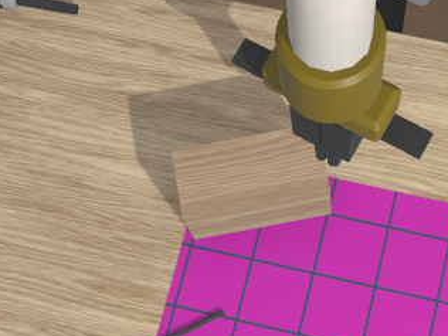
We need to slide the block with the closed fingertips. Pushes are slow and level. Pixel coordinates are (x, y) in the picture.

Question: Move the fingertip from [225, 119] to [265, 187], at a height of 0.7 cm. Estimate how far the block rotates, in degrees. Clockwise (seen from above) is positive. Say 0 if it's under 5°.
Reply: 34
